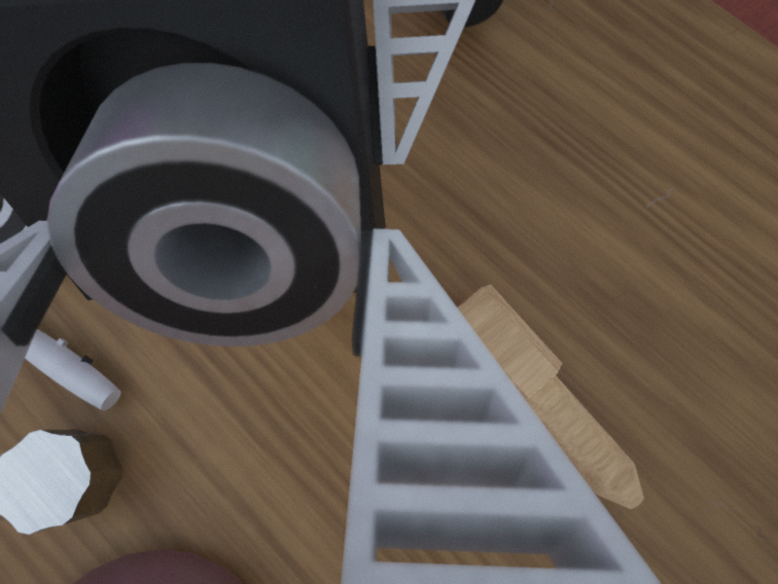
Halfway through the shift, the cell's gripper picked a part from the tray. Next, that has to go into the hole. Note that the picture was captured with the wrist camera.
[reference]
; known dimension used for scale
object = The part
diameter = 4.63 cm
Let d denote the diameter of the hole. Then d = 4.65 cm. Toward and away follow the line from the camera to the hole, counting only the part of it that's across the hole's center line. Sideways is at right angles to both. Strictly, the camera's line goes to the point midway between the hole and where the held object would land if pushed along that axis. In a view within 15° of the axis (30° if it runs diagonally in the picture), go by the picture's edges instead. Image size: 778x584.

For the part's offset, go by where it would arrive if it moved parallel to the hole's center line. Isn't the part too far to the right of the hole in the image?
Yes
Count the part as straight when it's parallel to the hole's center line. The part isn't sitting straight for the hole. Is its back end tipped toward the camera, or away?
Toward
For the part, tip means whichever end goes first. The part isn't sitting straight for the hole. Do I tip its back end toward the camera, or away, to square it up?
Away
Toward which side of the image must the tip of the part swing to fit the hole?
Right
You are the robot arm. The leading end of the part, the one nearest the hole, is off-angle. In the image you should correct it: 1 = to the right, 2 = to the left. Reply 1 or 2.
1
